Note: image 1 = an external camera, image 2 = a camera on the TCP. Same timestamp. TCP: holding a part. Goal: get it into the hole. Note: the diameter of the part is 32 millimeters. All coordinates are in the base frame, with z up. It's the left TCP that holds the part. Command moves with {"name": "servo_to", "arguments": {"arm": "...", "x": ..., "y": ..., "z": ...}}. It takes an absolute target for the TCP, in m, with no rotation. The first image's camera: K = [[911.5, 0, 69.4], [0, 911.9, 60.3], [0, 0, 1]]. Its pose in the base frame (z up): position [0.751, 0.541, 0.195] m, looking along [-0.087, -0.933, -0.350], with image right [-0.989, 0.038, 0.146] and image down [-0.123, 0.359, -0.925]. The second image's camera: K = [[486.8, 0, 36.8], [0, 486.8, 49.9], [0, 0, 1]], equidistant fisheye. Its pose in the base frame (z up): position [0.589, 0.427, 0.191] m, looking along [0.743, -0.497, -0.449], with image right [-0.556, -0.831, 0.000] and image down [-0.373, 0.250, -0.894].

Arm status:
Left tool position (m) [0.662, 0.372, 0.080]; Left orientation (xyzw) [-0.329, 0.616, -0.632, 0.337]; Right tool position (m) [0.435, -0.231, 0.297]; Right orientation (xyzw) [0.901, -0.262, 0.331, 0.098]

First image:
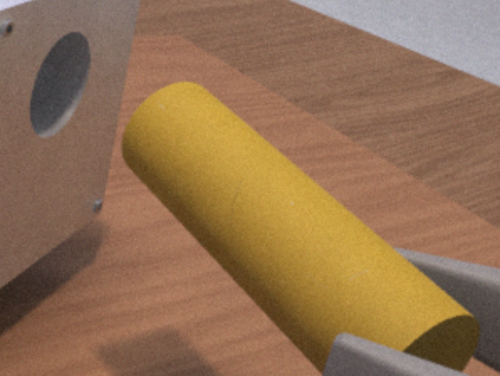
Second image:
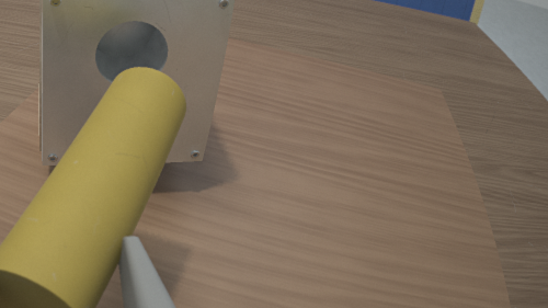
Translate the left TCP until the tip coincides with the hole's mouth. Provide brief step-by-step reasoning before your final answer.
Now at [0.662, 0.372, 0.080]
Move by [0.031, -0.021, 0.001]
x: 0.662 + 0.031 = 0.693
y: 0.372 - 0.021 = 0.351
z: 0.080 + 0.001 = 0.081
Final answer: {"name": "servo_to", "arguments": {"arm": "left", "x": 0.693, "y": 0.351, "z": 0.081}}

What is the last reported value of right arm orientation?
[0.901, -0.262, 0.331, 0.098]

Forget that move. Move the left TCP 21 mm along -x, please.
{"name": "servo_to", "arguments": {"arm": "left", "x": 0.641, "y": 0.372, "z": 0.080}}
